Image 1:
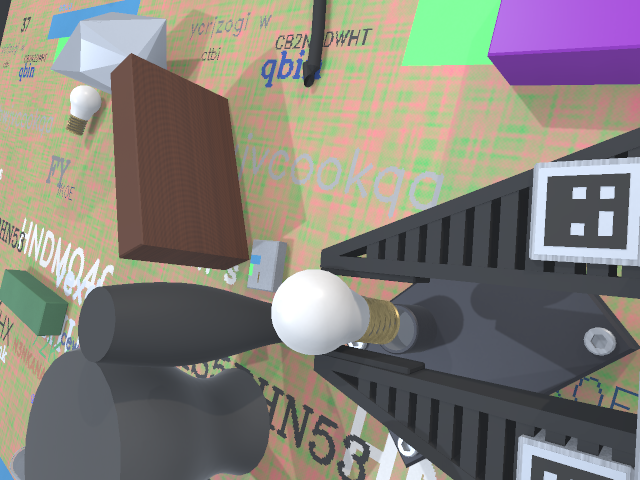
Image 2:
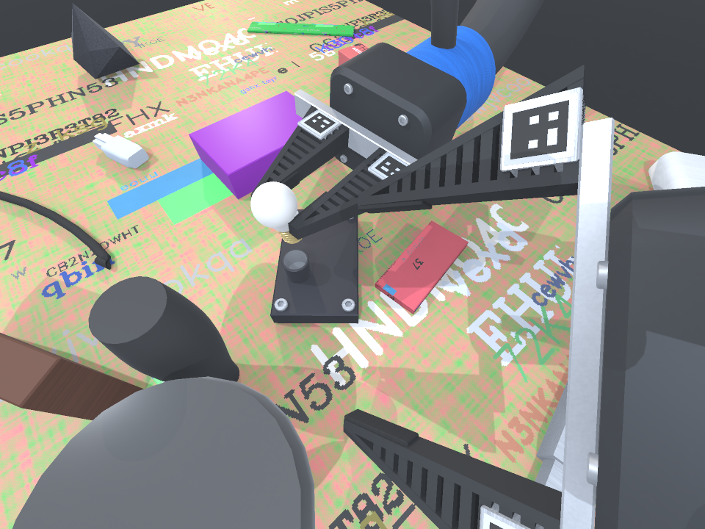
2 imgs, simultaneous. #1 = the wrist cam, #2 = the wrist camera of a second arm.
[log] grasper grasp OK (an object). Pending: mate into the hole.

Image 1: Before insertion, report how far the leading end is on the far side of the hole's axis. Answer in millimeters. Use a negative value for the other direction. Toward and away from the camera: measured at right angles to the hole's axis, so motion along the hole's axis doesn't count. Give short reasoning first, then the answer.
Image 1: leading end at (384, 322), hole at (395, 328)
Image 2: leading end at (294, 234), hole at (295, 259)
Let g be the gap along the axis, d the offset away from image 1's camera, and s the offset downward in image 1
s ≈ -1.8 mm
In image 1 it looks 2.9 mm out along the axis: 0.49 g + 0.87 d + 0.01 s = 2.9
In image 2 it looks 12.6 mm out along the axis: 0.56 g - 0.55 d - 0.62 s = 12.6
Solving: g = 15.3 mm, d = -5.3 mm
=> -5.3
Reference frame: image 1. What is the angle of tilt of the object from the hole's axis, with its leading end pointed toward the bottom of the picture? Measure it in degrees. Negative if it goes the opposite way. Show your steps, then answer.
Leading end at (384, 322)
30 mm back along its center line: (296, 308)
If it were straight, that would be at (313, 322)
The difference has a component of 14.1 px toward the top of the picture
At about 4.51 px/mm, that's 14.1 / 4.51 = 3.1 mm
Its rear end leans asin(3.1 / 30) = 6° that way, so its leading end points toward the bottom of the picture
=> +6
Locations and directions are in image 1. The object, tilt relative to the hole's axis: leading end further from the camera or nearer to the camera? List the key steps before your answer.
Leading end at (384, 322)
30 mm back along its center line: (296, 308)
If it were straight, that would be at (313, 322)
The difference has a component of 19.0 px further from the camera
At about 3.41 px/mm, that's 19.0 / 3.41 = 5.6 mm
Its rear end leans asin(5.6 / 30) = 11° that way, so its leading end points nearer to the camera
=> nearer
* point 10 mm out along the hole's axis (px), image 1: (377, 329)
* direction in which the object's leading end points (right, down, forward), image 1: [0.75, 0.21, 0.62]
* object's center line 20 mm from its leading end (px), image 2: (278, 211)
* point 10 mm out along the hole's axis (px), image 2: (292, 248)
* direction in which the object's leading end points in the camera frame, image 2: [0.18, 0.43, 0.88]
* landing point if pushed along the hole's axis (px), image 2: (298, 251)
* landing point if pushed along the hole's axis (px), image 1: (410, 322)
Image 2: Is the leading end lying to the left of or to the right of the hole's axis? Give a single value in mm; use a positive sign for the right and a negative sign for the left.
+2.7
